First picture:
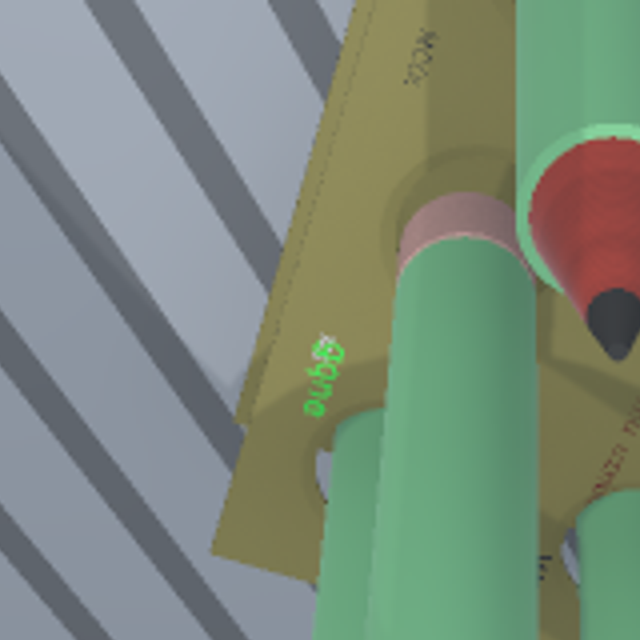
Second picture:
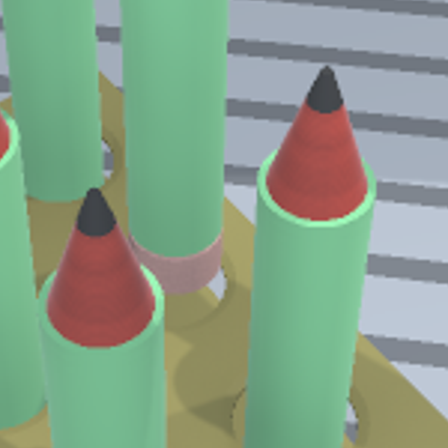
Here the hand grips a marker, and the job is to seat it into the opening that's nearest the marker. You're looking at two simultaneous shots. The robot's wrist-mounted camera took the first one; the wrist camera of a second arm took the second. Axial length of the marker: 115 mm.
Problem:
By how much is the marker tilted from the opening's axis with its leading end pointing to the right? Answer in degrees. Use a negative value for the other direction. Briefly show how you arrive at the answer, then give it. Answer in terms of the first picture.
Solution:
Leading end at (467, 254)
50 mm back along its center line: (457, 498)
If it were straight, that would be at (459, 497)
The difference has a component of 1.1 px to the left
At about 9.44 px/mm, that's 1.1 / 9.44 = 0.1 mm
Its back end leans asin(0.1 / 50) = 0° that way
Answer: 0
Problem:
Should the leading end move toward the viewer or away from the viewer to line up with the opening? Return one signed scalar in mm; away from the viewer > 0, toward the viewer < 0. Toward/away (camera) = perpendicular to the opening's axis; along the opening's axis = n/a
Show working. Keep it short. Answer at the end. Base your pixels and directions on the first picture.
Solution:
The first picture: leading end at (467, 254), opening at (480, 243)
The second picture: leading end at (175, 261), opening at (168, 277)
Let g be the gap along the axis, d the offset away from the first picture's camera, and s the offset to the right in the first picture
s ≈ -1.5 mm
In the first picture it looks 1.2 mm out along the axis: 0.48 g + 0.88 d + 0.01 s = 1.2
In the second picture it looks 1.4 mm across the axis (right is positive): -0.8 d - 0.6 s = 1.4
Solving: g = 3.7 mm, d = -0.6 mm
Answer: +0.6
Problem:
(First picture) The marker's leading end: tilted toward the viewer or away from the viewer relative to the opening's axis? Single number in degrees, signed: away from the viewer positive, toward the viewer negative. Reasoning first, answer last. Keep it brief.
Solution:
Leading end at (467, 254)
50 mm back along its center line: (457, 498)
If it were straight, that would be at (459, 497)
The difference has a component of 0.9 px away from the viewer
At about 7.89 px/mm, that's 0.9 / 7.89 = 0.1 mm
Its back end leans asin(0.1 / 50) = 0° that way
Answer: 0
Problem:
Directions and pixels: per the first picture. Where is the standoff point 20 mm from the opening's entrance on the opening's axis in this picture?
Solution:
(477, 330)
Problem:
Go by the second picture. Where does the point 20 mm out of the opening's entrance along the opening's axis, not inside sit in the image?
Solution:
(167, 206)
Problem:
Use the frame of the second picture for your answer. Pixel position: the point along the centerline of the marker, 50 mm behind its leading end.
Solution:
(174, 63)
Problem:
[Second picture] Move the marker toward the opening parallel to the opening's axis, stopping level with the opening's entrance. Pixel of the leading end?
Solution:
(175, 274)
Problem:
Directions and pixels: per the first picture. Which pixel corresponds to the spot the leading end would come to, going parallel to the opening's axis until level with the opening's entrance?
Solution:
(468, 238)
